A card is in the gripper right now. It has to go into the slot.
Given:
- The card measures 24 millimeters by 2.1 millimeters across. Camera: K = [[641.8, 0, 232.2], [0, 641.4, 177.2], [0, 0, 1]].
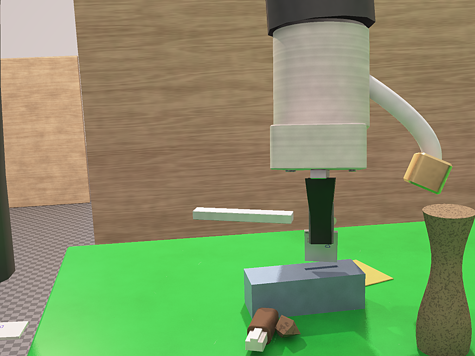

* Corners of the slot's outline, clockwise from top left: (304, 268), (337, 265), (338, 267), (305, 270)
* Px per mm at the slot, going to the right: 1.3
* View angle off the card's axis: 42 degrees
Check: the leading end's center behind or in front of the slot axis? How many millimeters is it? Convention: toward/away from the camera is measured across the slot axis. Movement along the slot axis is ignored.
2.3 mm in front
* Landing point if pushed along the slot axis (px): (320, 268)
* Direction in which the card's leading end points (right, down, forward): [0.08, 0.76, 0.65]
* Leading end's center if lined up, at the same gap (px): (321, 259)
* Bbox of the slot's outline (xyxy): [304, 265, 338, 270]
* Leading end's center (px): (320, 260)
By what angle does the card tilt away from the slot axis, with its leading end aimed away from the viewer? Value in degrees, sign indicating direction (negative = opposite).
27
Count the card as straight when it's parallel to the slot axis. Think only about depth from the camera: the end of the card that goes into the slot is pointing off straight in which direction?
Away from the camera
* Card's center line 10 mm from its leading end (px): (320, 251)
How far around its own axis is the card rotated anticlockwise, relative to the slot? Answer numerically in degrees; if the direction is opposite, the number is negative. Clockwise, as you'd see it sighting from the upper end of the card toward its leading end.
-19
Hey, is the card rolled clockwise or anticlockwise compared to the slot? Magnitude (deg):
19 degrees clockwise
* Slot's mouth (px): (321, 267)
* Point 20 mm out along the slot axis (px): (321, 242)
